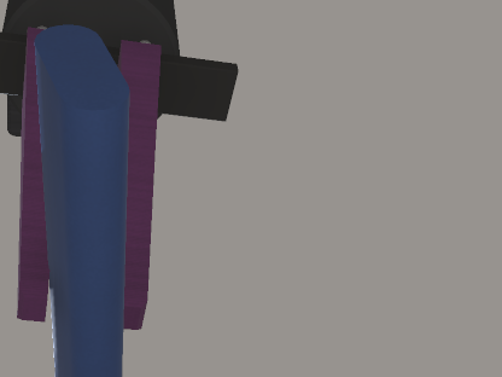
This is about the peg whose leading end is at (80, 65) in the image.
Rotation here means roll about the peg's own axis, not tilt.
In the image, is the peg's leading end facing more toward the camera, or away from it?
Toward
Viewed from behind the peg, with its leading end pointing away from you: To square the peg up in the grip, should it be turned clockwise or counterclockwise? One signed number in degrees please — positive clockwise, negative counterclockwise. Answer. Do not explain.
-18
